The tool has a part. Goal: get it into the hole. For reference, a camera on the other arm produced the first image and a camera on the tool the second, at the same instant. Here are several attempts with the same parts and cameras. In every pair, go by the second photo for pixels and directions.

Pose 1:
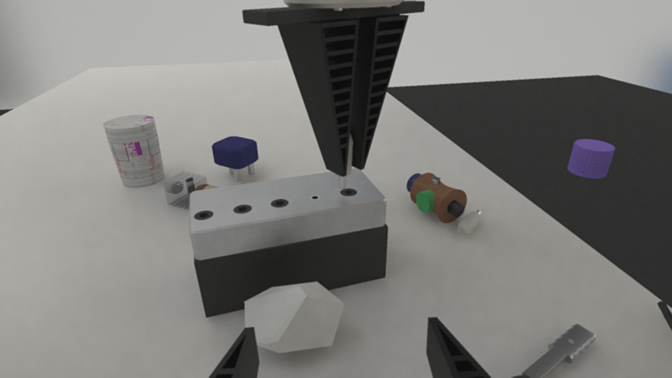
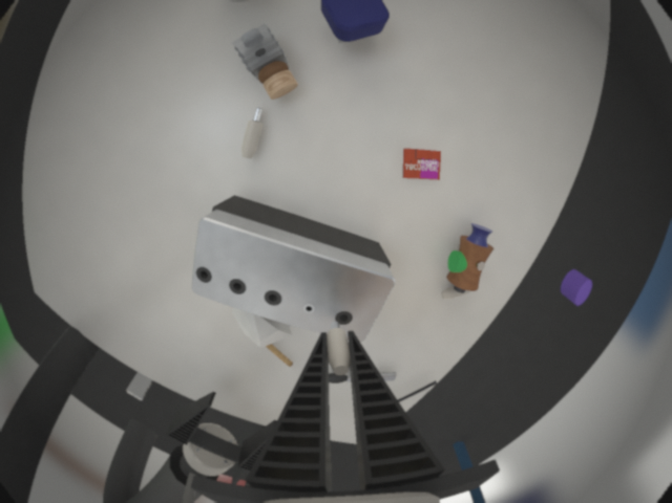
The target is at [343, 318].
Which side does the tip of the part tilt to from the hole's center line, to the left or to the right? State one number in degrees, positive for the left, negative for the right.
3

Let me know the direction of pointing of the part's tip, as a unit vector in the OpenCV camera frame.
[-0.09, -0.38, 0.92]

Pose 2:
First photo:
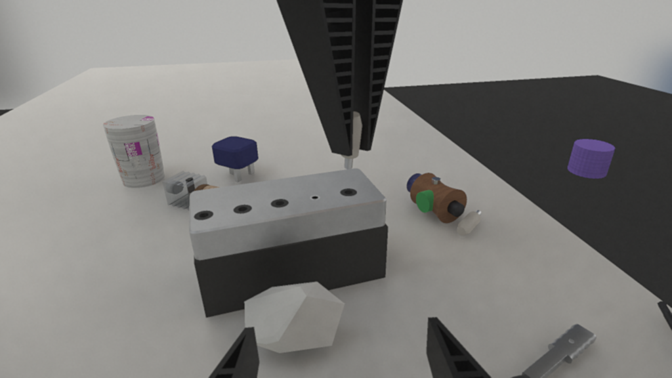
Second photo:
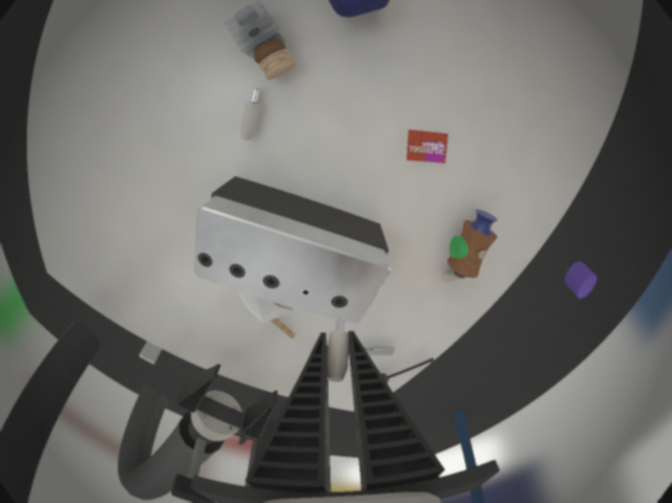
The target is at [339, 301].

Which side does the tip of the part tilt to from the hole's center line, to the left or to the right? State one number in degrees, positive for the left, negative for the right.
-3

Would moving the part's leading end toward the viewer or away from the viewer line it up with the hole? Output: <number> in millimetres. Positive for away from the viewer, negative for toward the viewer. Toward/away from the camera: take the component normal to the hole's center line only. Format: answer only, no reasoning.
1

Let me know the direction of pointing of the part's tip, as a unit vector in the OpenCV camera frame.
[0.07, -0.67, 0.73]

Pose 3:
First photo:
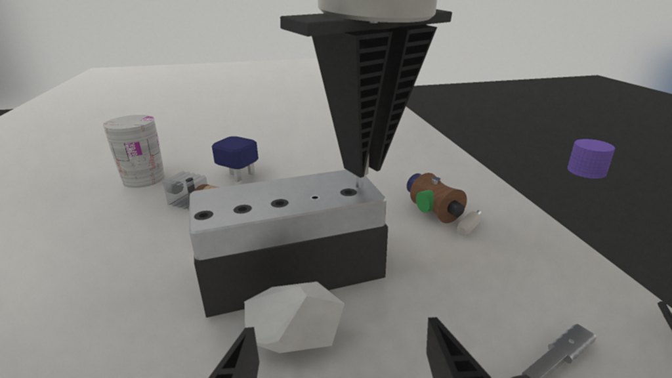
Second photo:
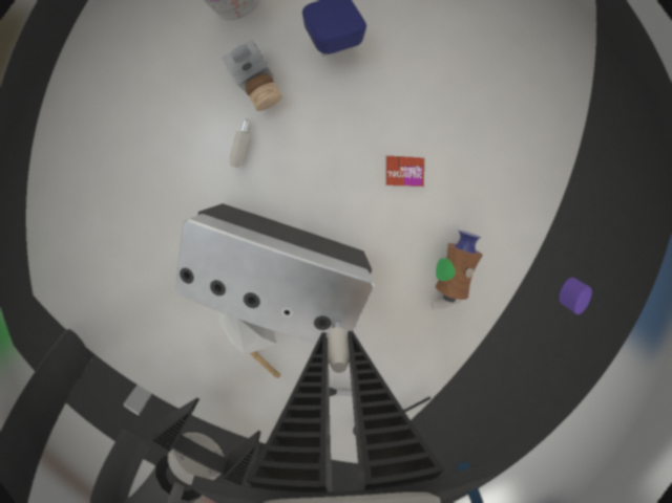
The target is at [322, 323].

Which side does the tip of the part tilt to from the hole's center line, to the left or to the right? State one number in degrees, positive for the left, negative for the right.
0

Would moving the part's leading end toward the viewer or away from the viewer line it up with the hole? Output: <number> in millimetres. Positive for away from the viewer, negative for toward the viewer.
-1

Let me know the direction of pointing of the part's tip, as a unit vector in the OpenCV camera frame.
[-0.03, -0.30, 0.95]

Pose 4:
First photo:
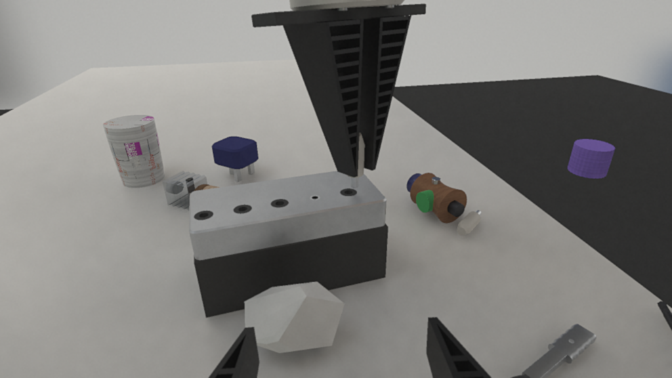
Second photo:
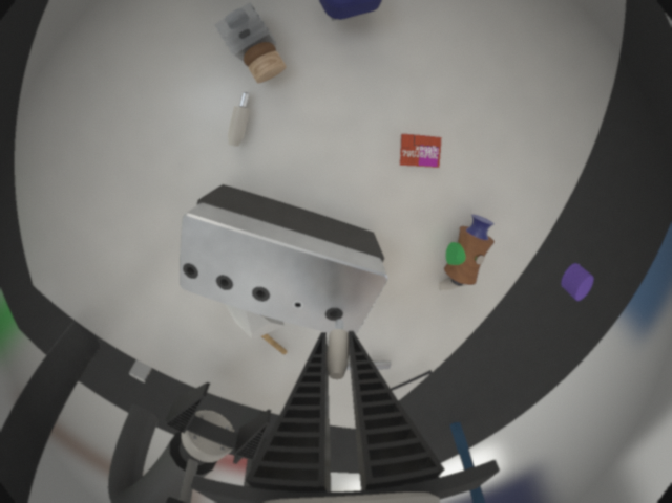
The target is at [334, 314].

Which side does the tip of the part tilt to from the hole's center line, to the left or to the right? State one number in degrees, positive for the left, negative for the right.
-5

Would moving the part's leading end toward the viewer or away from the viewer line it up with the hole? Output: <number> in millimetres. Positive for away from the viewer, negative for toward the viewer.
-2

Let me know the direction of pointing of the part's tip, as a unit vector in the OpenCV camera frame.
[0.05, -0.55, 0.83]
